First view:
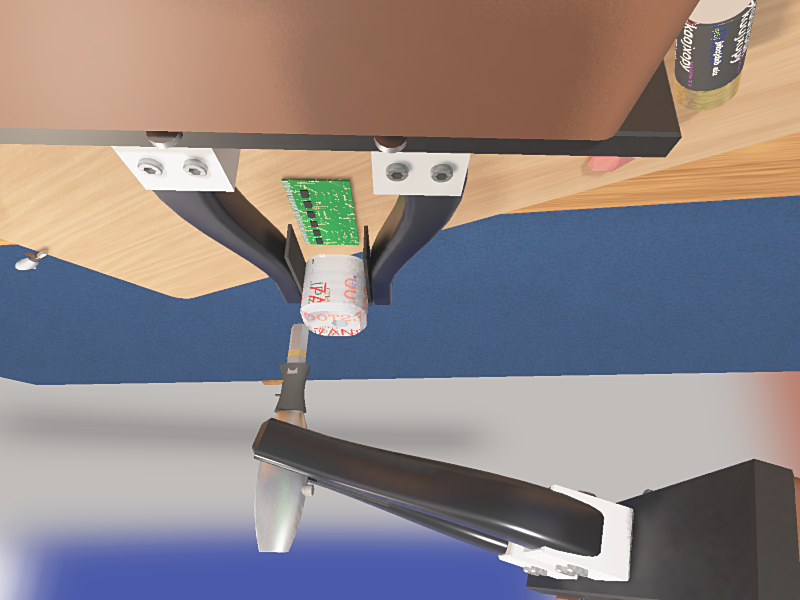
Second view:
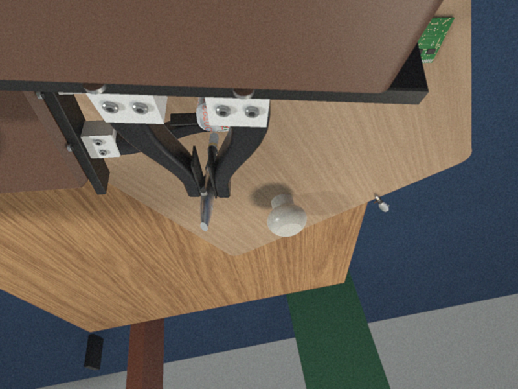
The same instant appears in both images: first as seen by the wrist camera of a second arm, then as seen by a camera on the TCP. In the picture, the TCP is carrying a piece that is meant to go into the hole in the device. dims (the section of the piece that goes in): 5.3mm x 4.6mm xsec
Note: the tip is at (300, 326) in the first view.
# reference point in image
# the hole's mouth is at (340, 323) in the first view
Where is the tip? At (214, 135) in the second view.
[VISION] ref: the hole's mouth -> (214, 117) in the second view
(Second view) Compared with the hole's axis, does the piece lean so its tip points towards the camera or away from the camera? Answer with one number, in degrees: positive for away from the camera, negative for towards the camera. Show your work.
If it were straight, the piece would be seen about 42° from end-on
It's seen about 42° from end-on
Its tail end leans 42 - 42 = 0°
So: 0
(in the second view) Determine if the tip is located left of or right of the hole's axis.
right
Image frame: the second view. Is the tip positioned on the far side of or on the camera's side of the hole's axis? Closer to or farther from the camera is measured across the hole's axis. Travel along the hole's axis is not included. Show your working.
The second view: tip at (214, 135), hole at (214, 117)
The first view: tip at (300, 326), hole at (340, 323)
Let g be the gap along the axis, d the offset away from the second view's camera, and s the offset to the right in the second view
s ≈ 1.2 mm
In the second view it looks 9.9 mm out along the axis: 0.63 g + 0.77 d = 9.9
In the first view it looks 1.8 mm out along the axis: 0.9 g - 0.01 d + 0.43 s = 1.8
Solving: g = 1.6 mm, d = 11.6 mm
So: far side
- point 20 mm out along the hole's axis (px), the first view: (335, 388)
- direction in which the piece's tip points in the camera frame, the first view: [0.01, -0.88, 0.48]
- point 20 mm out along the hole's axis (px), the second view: (211, 143)
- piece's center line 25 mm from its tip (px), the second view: (210, 169)
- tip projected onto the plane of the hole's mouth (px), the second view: (214, 133)
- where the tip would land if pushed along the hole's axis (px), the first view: (300, 322)
